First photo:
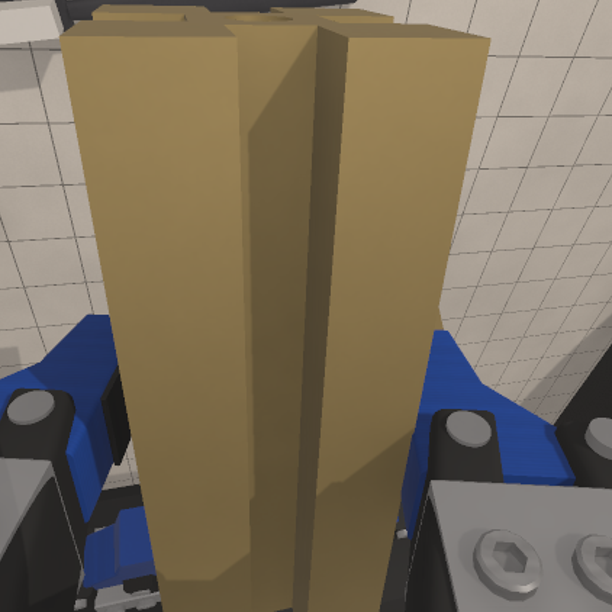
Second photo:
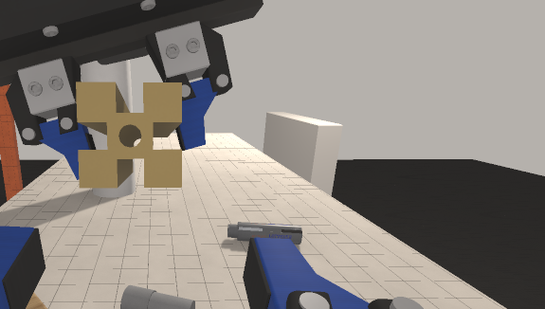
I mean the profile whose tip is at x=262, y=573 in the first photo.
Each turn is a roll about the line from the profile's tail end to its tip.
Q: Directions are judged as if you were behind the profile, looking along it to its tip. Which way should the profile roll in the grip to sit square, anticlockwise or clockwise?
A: Clockwise
